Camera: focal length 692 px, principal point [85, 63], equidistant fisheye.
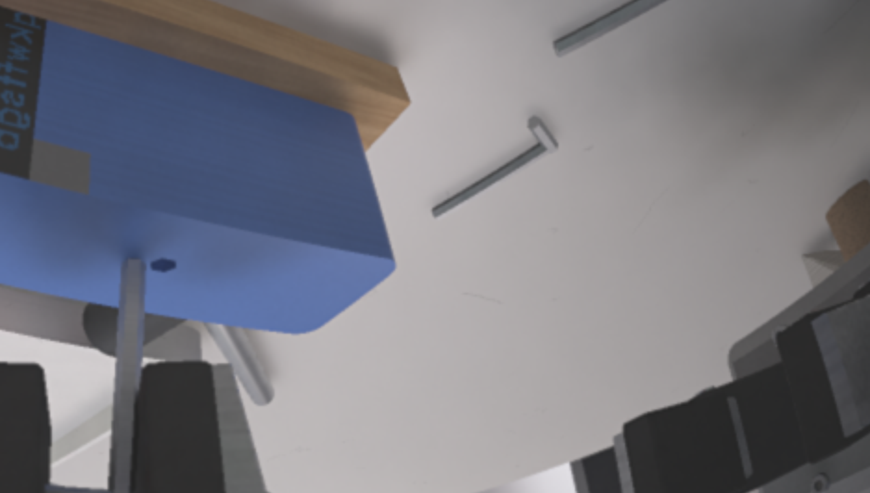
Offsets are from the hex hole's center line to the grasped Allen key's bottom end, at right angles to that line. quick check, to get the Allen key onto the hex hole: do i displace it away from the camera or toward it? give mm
away from the camera, 2 mm
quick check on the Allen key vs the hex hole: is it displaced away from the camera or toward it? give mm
toward the camera, 2 mm
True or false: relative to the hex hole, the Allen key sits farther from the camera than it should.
False
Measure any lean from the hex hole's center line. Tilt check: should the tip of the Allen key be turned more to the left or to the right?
left
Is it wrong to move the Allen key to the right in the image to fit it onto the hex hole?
No
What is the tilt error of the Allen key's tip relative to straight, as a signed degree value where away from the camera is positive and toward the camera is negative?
-7°
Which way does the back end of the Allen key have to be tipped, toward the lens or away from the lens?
Toward the lens
